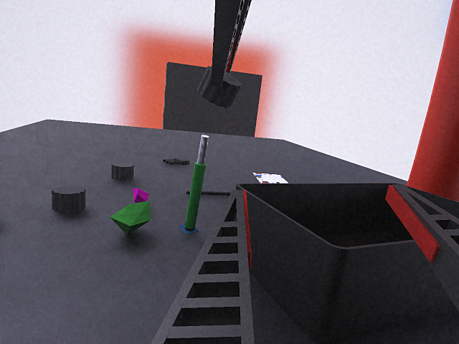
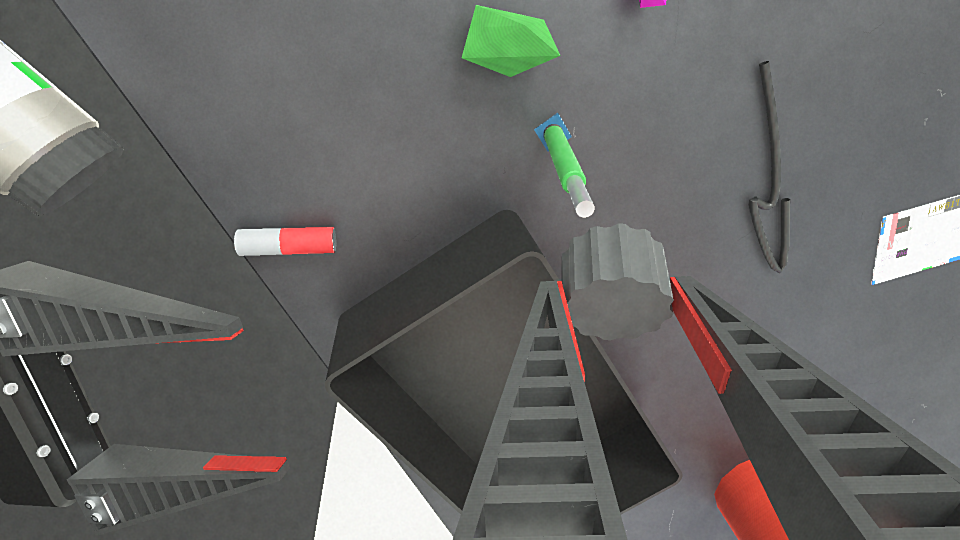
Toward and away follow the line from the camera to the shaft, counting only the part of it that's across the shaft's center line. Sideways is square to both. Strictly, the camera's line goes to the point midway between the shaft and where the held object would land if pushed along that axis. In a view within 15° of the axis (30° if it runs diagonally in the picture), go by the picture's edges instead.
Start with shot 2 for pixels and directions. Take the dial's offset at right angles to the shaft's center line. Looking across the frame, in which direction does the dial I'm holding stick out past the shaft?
To the right.
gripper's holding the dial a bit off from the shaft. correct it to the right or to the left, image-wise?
to the left
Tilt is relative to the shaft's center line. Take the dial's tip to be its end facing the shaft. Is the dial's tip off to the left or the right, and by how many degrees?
The right, 13°
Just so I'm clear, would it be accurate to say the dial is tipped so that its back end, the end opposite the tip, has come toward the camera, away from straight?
No
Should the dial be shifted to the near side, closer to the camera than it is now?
Yes
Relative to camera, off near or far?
Far
